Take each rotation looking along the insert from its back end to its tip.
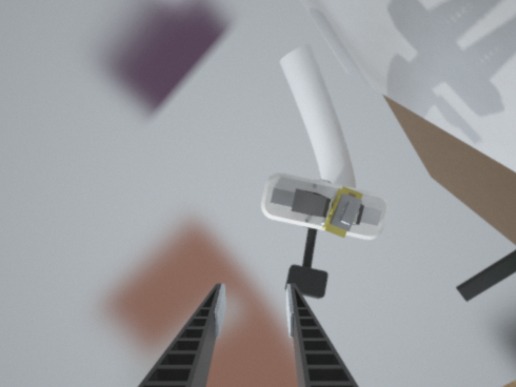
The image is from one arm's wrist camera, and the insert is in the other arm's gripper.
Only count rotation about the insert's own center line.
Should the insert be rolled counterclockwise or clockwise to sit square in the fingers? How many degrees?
Clockwise, 9°
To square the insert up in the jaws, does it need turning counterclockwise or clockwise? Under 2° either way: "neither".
Clockwise
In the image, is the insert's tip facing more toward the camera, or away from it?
Toward
